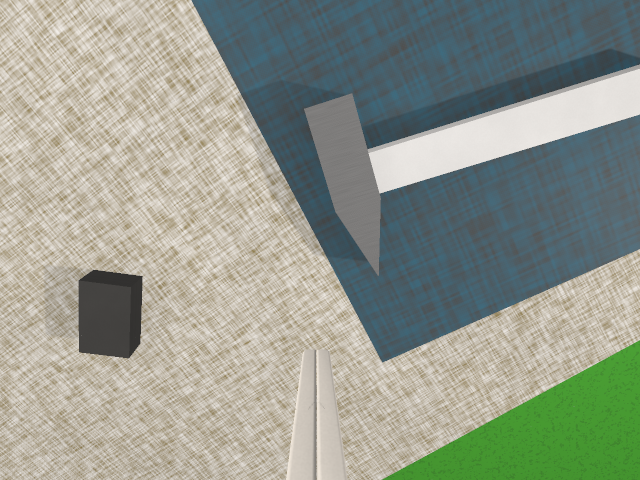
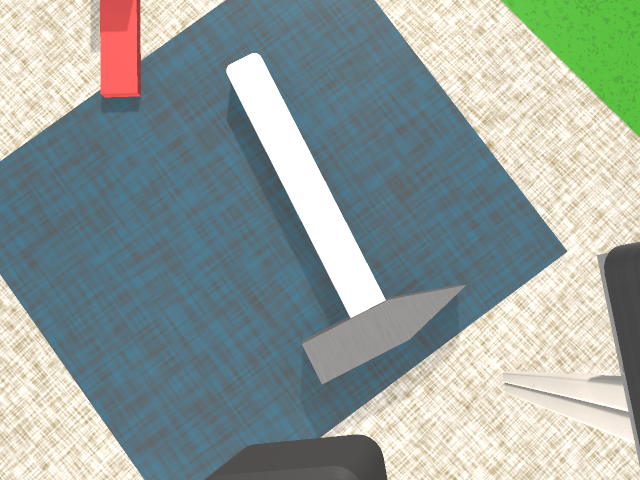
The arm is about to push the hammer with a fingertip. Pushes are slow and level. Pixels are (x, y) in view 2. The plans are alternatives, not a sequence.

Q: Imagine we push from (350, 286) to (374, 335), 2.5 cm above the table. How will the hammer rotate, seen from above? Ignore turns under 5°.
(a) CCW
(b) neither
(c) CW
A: b

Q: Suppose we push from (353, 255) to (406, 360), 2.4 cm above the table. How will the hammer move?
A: It slides, and turns clockwise by about 40° (seen from above).

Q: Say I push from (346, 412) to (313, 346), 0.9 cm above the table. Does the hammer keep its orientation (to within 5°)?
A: No
